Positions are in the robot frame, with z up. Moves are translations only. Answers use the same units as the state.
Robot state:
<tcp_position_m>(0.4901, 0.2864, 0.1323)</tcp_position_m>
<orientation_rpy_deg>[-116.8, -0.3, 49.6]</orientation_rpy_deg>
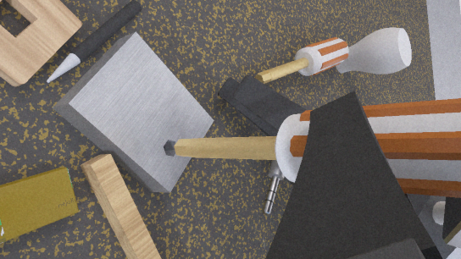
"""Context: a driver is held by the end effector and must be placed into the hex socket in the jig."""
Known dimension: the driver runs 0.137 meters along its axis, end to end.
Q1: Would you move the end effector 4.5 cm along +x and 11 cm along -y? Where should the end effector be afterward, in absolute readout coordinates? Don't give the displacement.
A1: (0.5351, 0.1764, 0.1323)
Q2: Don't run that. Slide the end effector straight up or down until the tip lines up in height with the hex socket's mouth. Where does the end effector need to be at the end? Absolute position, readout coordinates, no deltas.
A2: (0.4901, 0.2864, 0.1091)
